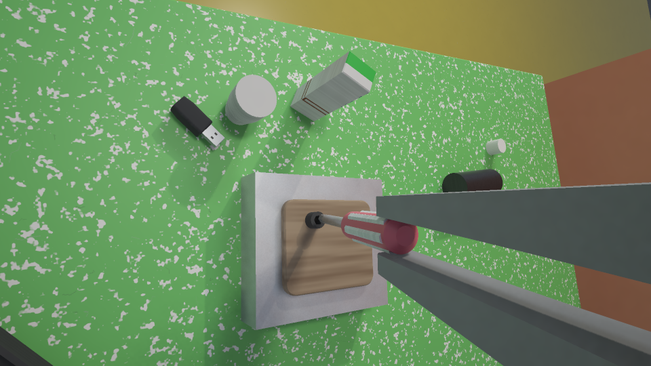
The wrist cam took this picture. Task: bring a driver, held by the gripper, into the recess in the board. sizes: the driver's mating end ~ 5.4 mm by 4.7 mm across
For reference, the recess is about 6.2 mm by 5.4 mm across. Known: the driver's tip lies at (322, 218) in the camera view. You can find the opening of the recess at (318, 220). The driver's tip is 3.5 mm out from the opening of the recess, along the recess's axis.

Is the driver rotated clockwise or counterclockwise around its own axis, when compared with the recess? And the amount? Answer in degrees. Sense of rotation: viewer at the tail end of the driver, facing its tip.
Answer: Can't tell exactly from this view: somewhere between 12.0° clockwise and 20.0° counterclockwise. I'd look again from closer, or from another side.

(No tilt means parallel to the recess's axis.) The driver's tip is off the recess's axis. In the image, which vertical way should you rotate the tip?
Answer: Down

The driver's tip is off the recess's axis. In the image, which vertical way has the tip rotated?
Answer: Up

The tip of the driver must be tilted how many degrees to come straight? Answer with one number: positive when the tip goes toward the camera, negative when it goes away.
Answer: +18.4°

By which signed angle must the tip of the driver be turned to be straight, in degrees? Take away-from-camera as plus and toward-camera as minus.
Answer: -18.4°

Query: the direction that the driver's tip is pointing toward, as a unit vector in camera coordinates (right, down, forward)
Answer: [-0.25, 0.05, 0.97]

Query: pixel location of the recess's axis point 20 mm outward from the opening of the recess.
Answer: (336, 218)

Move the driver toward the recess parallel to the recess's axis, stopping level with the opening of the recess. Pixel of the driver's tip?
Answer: (319, 218)

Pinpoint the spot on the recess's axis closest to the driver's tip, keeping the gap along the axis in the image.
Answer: (321, 219)

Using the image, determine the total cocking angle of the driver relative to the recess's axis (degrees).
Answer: 18.8°
